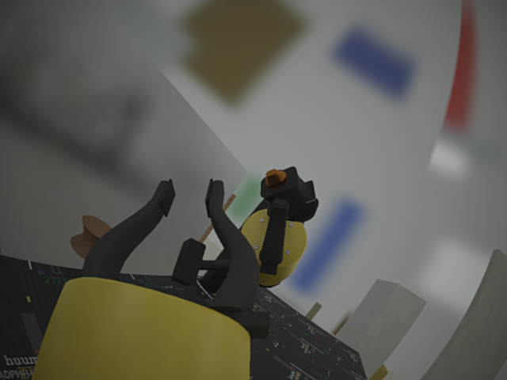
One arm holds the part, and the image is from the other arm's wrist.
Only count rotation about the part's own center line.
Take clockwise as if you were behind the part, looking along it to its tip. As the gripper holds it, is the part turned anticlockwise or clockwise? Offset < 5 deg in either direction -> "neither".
Clockwise
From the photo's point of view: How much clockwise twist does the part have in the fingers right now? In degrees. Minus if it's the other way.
-9
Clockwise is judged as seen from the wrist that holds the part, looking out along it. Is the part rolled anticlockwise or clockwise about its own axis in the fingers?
Clockwise
